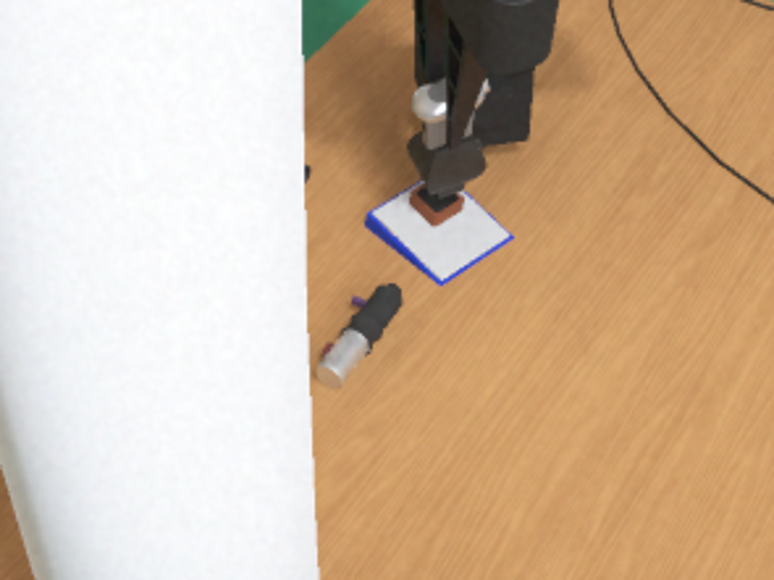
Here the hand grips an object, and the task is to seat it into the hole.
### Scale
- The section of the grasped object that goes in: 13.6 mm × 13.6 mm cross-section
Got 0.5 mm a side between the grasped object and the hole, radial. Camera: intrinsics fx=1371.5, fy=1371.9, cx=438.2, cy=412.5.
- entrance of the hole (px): (437, 195)
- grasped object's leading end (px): (446, 184)
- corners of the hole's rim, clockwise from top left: (415, 193), (438, 179), (459, 198), (436, 212)
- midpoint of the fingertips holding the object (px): (442, 127)
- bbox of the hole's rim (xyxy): [415, 179, 459, 212]
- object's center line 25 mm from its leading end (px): (446, 152)
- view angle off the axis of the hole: 41°
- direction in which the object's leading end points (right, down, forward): [-0.01, 0.42, 0.91]
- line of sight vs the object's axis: 34°
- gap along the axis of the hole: 9.8 mm
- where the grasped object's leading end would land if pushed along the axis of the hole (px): (443, 198)
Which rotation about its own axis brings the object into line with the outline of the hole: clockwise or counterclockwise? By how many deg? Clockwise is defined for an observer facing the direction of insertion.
Can't tell exactly from this view: probably between 0° and 28° counterclockwise. A closer look or another angle would help.
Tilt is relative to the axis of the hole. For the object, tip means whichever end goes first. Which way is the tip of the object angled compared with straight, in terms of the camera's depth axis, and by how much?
Away from the camera, 8°
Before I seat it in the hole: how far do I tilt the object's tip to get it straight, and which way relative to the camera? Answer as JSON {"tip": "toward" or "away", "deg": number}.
{"tip": "toward", "deg": 8}
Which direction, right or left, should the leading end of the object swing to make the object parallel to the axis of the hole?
left
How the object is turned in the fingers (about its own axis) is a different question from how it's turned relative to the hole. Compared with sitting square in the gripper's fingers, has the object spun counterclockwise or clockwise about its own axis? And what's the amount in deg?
Can't tell exactly from this view: somewhere between 21° clockwise and 7° counterclockwise. A closer look or another angle would help.
